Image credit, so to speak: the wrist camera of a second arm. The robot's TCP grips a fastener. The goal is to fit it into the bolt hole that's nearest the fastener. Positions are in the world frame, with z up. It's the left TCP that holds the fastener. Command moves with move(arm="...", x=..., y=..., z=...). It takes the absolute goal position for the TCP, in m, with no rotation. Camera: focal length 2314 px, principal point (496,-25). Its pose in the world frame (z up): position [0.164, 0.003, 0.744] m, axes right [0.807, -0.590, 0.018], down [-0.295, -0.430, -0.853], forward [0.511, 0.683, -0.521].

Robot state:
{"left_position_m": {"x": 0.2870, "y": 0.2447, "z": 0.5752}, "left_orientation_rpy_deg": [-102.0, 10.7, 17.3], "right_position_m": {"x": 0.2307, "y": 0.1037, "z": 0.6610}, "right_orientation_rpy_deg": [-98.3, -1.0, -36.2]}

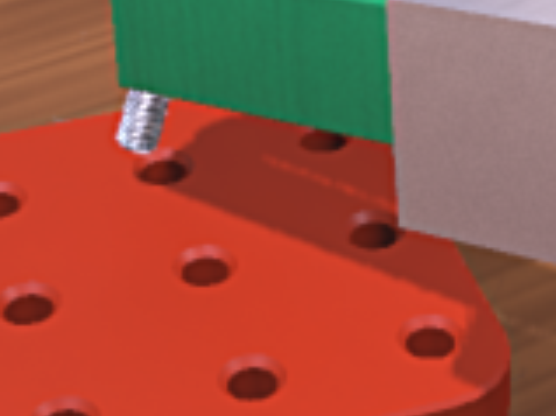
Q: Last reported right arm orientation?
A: [-98.3, -1.0, -36.2]
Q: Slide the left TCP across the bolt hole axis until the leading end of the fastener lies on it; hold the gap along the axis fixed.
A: move(arm="left", x=0.2914, y=0.2461, z=0.5752)
